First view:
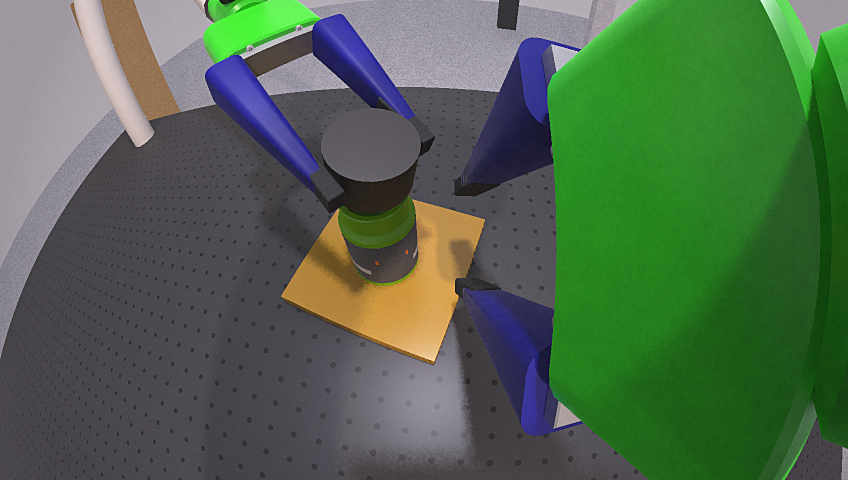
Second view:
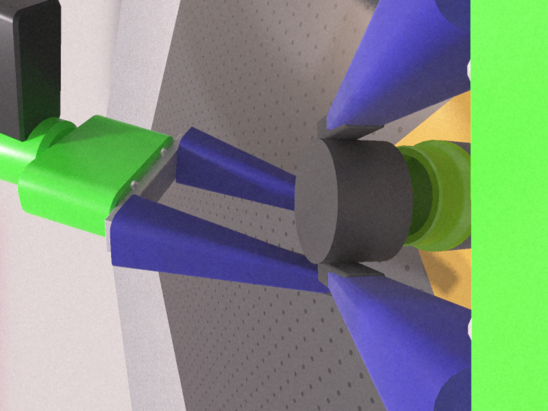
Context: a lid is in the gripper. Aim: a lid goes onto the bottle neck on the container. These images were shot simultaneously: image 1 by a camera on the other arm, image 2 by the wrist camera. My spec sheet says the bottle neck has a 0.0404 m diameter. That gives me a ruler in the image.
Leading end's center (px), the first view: (370, 175)
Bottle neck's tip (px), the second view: (399, 195)
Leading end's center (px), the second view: (379, 201)
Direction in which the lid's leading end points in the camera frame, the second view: [0.97, 0.00, 0.25]
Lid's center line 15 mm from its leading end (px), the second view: (343, 201)
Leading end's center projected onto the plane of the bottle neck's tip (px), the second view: (401, 201)
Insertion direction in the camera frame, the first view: [0.02, 0.58, 0.82]

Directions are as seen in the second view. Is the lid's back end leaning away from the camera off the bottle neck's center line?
Yes
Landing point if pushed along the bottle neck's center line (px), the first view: (373, 190)
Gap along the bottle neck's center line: 11.5 mm

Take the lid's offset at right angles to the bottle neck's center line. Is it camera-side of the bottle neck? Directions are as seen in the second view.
Yes.

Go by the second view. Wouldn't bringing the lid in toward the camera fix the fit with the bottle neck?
No
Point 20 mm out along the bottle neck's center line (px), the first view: (366, 166)
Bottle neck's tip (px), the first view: (372, 193)
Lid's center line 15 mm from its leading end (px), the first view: (370, 157)
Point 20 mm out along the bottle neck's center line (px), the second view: (360, 195)

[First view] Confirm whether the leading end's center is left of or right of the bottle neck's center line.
Right

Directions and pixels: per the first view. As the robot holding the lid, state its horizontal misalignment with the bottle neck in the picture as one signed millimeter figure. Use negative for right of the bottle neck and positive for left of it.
-1.2 mm
